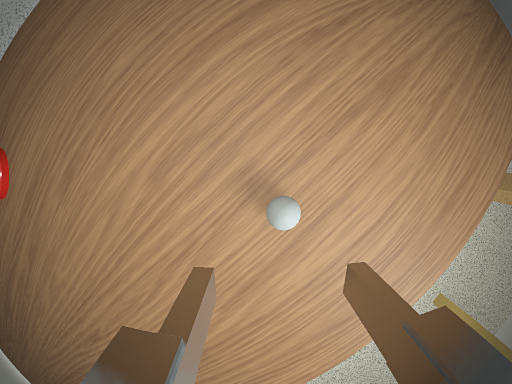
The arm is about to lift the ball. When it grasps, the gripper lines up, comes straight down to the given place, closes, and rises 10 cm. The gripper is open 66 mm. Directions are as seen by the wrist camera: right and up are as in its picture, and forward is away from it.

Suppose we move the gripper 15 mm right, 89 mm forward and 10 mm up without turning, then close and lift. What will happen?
It slips out of the fingers as they lift.

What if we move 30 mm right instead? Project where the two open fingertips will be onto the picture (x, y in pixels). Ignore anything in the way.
(276, 282) and (391, 271)

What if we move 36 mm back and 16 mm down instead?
(203, 352) and (369, 340)
